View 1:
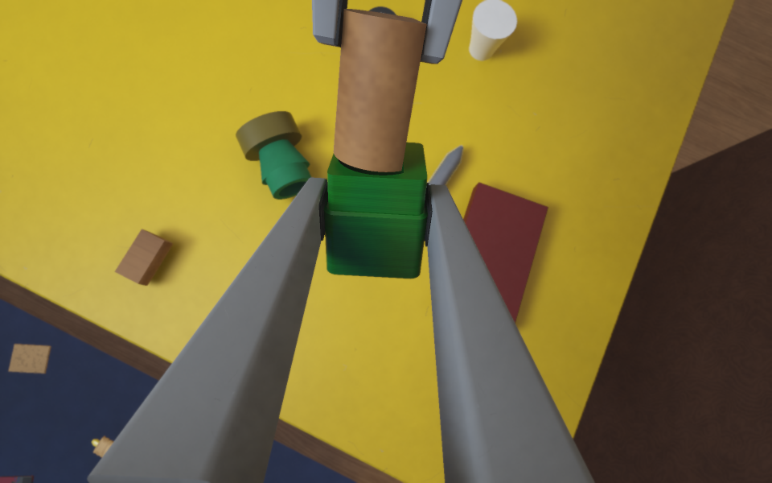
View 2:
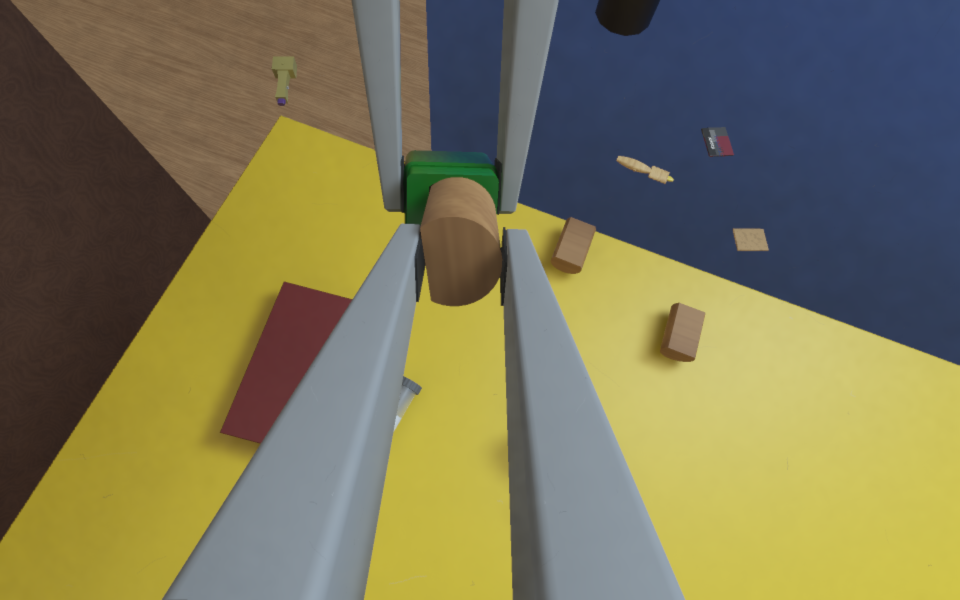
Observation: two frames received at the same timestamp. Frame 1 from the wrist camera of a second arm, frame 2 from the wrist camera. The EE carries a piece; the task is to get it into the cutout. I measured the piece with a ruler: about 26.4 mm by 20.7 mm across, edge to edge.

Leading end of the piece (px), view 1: (374, 155)
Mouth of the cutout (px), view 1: (379, 157)
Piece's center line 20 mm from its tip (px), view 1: (382, 91)
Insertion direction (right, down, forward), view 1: [-0.05, 0.82, 0.57]
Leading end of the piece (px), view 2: (457, 215)
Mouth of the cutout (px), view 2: (452, 219)
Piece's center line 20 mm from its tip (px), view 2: (455, 237)
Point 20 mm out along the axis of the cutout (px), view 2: (456, 238)
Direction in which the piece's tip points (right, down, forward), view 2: [-0.02, -0.48, 0.88]
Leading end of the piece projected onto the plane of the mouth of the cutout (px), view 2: (457, 214)
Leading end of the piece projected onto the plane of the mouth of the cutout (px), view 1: (374, 159)
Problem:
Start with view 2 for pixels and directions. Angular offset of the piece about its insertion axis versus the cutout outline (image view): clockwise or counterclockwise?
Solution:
counterclockwise
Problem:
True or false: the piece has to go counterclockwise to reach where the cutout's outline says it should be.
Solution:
False.
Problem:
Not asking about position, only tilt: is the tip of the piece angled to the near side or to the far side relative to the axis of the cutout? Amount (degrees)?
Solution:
1 deg to the near side
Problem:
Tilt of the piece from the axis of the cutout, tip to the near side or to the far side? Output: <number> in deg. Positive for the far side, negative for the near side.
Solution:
-1
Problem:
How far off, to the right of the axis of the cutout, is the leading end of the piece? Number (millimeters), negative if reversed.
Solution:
1.9
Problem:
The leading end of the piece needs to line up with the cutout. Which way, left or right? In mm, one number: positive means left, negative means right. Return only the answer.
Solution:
1.9
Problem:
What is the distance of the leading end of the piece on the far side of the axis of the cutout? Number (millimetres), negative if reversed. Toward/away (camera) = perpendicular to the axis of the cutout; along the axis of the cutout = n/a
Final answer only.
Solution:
-1.2
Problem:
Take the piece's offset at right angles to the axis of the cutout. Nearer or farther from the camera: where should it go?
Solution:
farther
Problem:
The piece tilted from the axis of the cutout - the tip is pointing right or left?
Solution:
Right
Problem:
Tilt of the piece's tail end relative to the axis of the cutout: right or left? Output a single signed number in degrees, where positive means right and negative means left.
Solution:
-6
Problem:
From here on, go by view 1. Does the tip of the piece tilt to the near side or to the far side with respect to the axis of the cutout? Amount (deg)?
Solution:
3 deg to the near side
